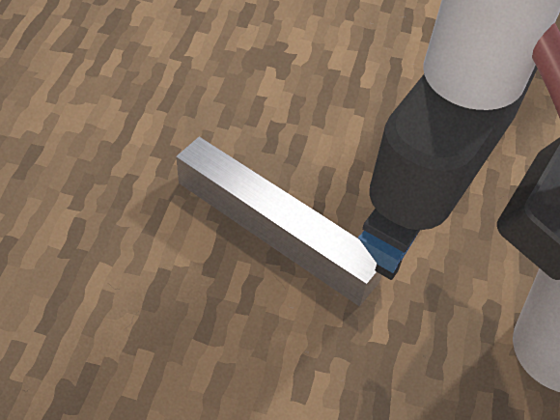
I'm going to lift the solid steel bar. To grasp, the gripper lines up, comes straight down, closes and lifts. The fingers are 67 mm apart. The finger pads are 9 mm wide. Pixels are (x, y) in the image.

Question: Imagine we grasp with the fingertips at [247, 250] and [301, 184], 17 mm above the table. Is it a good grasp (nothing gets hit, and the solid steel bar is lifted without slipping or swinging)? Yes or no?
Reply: Yes
